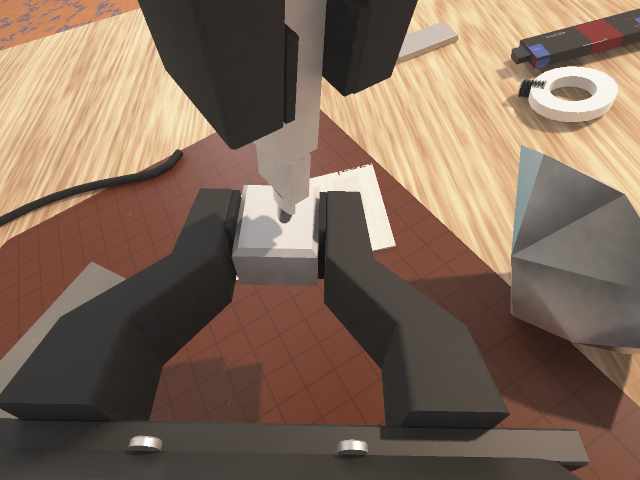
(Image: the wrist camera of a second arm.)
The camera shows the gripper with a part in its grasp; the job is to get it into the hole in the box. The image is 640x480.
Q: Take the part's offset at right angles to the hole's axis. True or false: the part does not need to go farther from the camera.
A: False
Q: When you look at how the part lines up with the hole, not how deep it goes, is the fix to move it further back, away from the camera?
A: Yes
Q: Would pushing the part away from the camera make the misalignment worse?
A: No
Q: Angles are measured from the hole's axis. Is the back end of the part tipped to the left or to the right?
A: right
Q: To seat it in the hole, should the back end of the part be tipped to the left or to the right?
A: left
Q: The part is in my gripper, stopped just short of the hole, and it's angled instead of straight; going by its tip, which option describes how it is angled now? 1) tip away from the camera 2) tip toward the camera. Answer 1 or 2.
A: 1
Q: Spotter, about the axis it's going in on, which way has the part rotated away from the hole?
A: Counterclockwise
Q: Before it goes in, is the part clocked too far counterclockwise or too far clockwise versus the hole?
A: counterclockwise
